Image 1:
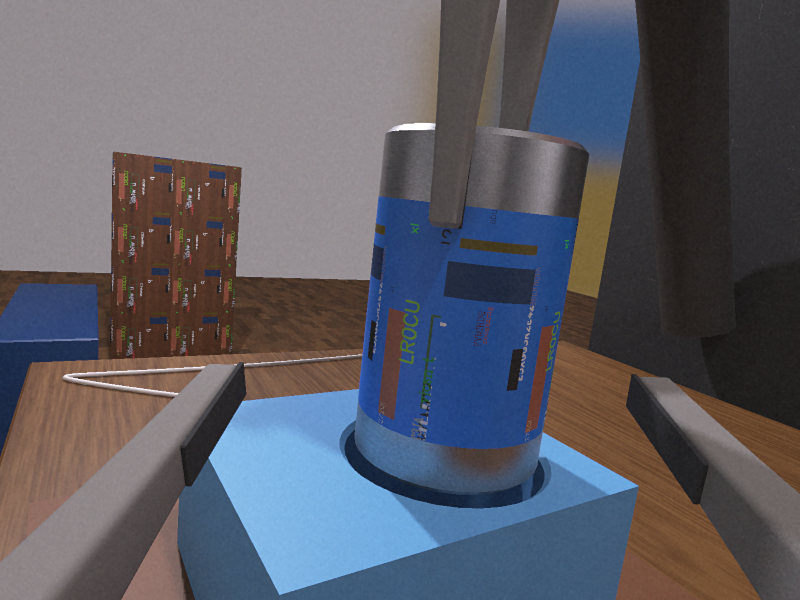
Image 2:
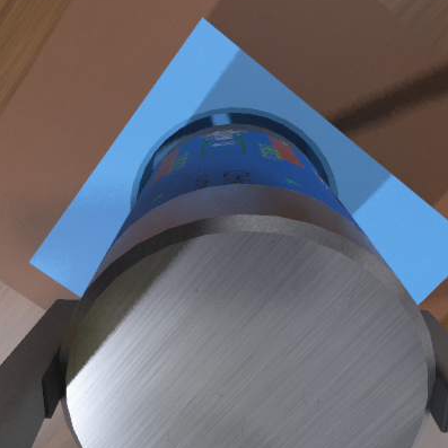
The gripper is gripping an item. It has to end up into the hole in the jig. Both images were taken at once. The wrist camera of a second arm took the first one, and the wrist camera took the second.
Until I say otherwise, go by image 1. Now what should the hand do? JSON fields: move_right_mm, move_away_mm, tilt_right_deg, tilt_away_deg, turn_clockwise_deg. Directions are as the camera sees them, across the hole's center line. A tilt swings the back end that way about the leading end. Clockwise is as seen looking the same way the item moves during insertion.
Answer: {"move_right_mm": 0.0, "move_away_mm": 0.0, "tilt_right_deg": 0, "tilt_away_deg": 0, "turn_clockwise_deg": 0}
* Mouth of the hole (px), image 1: (444, 449)
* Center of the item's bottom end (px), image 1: (444, 448)
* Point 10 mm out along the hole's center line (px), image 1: (447, 423)
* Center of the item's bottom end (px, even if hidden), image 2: (233, 214)
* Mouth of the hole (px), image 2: (233, 214)
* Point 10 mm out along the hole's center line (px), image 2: (234, 222)
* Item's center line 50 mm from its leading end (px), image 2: (236, 267)
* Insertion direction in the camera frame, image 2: [0.03, -0.33, 0.94]
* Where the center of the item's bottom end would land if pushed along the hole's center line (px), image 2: (233, 214)
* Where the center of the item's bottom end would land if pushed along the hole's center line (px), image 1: (444, 449)
